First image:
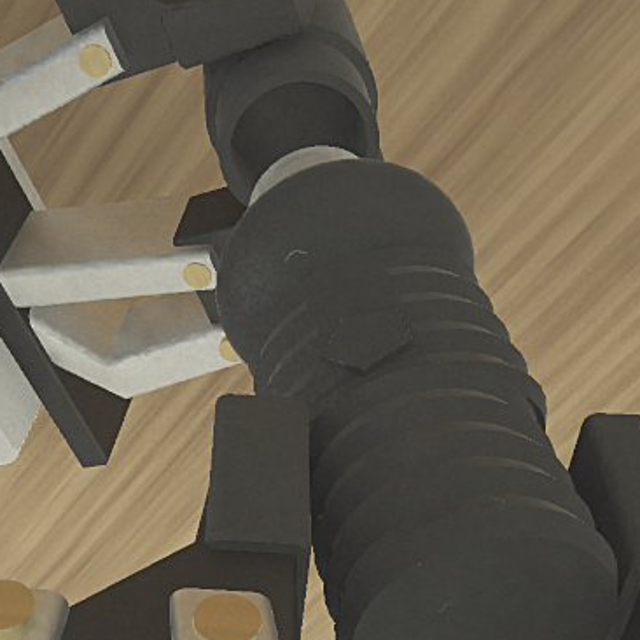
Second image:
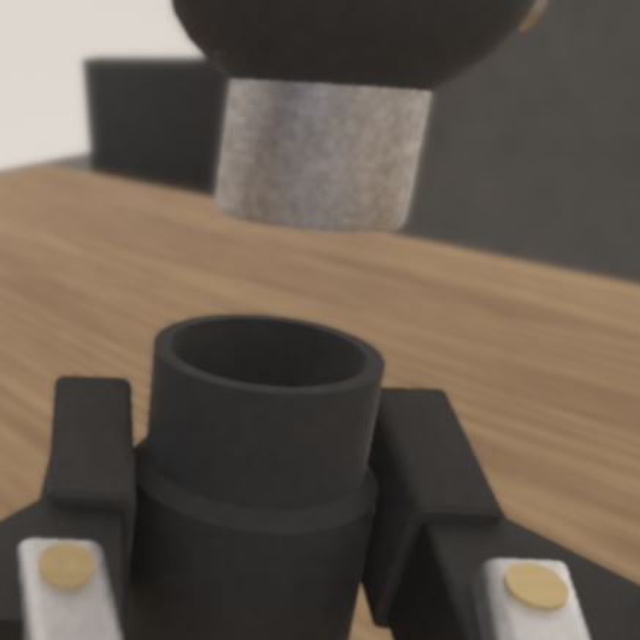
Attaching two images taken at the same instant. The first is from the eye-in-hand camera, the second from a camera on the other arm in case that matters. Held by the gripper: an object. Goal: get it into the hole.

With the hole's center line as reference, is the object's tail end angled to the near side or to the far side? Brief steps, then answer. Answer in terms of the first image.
If it were straight, the object would be seen about 28° from end-on
It's seen about 29° from end-on
Its tail end leans 29 - 28 = 1° to the far side, so its tip points to the near side
=> far side
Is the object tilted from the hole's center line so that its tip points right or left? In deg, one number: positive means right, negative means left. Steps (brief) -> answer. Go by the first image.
Tip at [312, 205]
50 mm back along its center line: [416, 463]
If it were straight, that would be at [364, 463]
The difference has a component of 51.0 px right
At about 11.4 px/mm, that's 51.0 / 11.4 = 4.5 mm
Its tail end leans asin(4.5 / 50) = 5° that way, so its tip points left
=> -5
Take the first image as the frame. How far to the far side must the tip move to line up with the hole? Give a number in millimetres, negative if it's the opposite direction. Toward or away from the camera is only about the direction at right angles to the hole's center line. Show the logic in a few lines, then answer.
The first image: tip at [312, 205], hole at [298, 149]
The second image: tip at [306, 218], hole at [266, 349]
Let g be the gap along the axis, d the offset away from the first image's camera, and s the offset to the right in the first image
s ≈ 0.3 mm
In the first image it looks 7.0 mm out along the axis: 0.42 g + 0.91 d = 7.0
In the second image it looks 11.8 mm out along the axis: 0.94 g + 0.02 d + 0.34 s = 11.8
Solving: g = 12.4 mm, d = 2.0 mm
=> -2.0
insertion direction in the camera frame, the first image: [0.01, -0.64, 0.77]
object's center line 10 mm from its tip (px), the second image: [326, 98]
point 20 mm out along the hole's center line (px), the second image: [295, 128]
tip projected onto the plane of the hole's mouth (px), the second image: [288, 350]
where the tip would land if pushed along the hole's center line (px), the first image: [303, 162]
